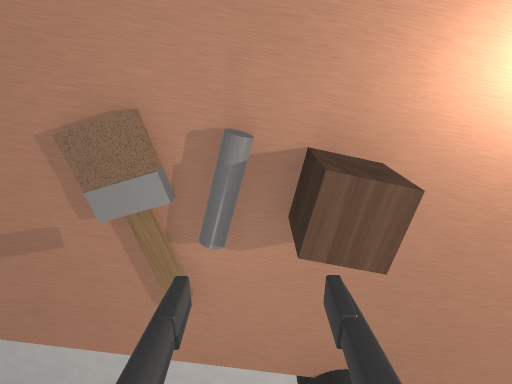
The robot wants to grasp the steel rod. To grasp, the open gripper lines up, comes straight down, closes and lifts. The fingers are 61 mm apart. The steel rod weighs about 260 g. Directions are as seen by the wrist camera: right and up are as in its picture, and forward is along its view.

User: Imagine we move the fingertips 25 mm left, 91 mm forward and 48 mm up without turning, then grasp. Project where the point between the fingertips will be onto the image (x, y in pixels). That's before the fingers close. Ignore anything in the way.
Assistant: [225, 188]

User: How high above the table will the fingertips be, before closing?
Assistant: 4 mm

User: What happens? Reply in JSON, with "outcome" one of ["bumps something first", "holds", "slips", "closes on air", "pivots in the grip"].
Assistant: {"outcome": "holds"}

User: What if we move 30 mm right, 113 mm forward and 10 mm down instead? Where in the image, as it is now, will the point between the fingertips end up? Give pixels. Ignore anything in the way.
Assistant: [291, 256]

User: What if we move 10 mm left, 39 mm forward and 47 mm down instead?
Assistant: [239, 346]

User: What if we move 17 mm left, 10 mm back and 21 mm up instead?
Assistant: [218, 247]

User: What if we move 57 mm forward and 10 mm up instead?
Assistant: [257, 244]
